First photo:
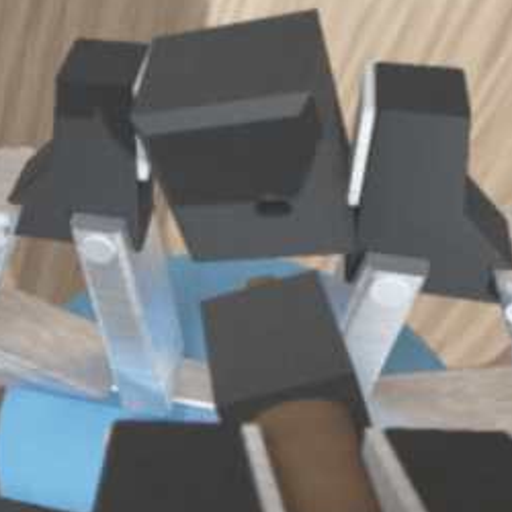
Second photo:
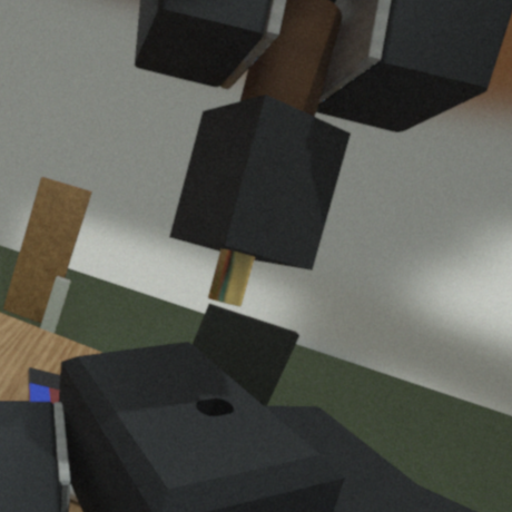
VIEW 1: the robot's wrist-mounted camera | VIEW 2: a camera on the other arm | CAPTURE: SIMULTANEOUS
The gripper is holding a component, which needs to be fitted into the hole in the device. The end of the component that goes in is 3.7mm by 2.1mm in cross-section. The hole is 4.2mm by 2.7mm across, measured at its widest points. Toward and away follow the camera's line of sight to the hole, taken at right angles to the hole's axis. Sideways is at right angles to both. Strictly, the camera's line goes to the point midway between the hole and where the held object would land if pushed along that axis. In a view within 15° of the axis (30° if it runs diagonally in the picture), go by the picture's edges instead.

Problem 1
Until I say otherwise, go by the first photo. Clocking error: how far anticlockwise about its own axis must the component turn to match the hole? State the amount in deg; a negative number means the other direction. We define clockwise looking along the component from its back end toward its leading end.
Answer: -2

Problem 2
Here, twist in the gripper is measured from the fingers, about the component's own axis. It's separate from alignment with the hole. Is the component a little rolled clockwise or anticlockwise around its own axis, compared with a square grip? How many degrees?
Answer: Anticlockwise, 22°

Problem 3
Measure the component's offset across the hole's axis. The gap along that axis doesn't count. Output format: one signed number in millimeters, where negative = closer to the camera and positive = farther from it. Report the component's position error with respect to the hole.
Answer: -1.3

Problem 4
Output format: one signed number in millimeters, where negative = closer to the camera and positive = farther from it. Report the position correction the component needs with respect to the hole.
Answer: 1.3

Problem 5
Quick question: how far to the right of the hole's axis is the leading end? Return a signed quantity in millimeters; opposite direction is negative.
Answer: -0.5

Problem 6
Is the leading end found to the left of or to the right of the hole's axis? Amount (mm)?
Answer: Left, 0.5 mm

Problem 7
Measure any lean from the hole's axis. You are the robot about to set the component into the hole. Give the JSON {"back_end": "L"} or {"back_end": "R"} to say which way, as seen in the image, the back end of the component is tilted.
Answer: {"back_end": "R"}

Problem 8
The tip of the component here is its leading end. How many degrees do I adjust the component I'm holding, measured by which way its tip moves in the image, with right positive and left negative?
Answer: 12°

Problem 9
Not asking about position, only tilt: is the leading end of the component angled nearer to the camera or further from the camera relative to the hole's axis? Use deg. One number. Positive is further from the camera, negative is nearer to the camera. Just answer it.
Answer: 17

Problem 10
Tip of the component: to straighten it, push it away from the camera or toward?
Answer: Toward

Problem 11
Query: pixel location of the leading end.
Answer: x=260, y=285

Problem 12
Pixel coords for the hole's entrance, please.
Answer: x=273, y=208

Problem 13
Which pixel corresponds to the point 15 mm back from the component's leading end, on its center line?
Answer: x=288, y=392

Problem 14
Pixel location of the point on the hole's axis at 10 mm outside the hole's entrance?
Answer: x=265, y=280

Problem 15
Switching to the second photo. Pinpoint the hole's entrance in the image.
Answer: x=214, y=407

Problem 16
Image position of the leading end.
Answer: x=224, y=302

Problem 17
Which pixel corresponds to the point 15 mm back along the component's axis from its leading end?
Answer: x=263, y=158

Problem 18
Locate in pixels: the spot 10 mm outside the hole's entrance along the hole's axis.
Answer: x=231, y=324

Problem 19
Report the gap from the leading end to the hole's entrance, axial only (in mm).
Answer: 11.8 mm

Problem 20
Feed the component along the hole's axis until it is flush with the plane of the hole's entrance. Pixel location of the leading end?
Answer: x=205, y=399

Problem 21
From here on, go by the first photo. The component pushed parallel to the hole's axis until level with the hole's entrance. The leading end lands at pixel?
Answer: x=269, y=200
